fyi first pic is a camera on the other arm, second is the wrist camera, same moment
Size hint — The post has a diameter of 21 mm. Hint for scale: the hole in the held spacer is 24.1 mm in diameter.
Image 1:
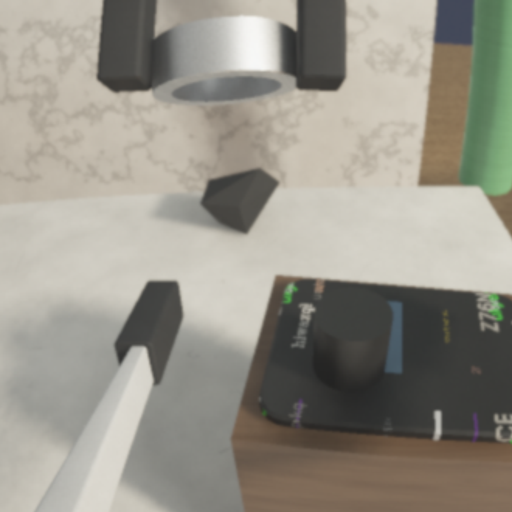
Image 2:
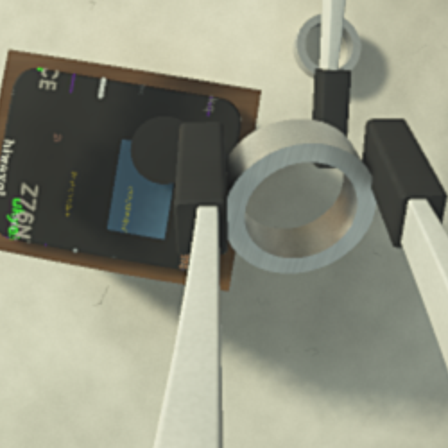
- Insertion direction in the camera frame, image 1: [0.01, 0.78, 0.63]
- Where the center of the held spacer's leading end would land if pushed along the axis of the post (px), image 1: (243, 291)
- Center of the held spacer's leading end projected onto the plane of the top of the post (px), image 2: (260, 181)
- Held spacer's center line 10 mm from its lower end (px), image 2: (300, 209)
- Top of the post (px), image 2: (164, 150)
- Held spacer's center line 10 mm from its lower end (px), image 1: (223, 47)
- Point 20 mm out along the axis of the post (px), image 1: (358, 250)
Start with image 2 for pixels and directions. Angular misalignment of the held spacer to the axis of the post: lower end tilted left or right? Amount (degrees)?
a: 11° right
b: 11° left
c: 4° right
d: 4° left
d
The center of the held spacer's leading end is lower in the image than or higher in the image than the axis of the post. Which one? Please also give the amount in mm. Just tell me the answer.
Lower, 9.6 mm
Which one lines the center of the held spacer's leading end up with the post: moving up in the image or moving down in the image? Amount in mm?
Up, 9.6 mm
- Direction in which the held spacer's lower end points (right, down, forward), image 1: [0.08, 0.99, 0.14]
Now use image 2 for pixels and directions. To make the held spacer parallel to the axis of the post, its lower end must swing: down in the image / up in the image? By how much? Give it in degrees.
Down, 31°
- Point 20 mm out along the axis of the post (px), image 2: (162, 147)
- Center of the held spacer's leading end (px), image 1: (226, 90)
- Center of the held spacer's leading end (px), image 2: (290, 184)
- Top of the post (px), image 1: (353, 312)
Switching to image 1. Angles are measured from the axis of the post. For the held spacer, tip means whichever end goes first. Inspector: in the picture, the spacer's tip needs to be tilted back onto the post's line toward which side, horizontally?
Left
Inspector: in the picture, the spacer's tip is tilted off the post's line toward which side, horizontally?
Right
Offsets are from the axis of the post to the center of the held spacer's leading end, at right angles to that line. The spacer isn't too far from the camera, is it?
Yes, it is.
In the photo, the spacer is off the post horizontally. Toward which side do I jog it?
The right side
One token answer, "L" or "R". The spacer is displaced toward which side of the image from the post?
L
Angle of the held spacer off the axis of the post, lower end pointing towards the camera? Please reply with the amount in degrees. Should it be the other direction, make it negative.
+31
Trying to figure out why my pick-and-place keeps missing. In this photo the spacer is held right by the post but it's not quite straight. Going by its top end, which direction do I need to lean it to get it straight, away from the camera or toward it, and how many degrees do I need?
Toward the camera, 31°
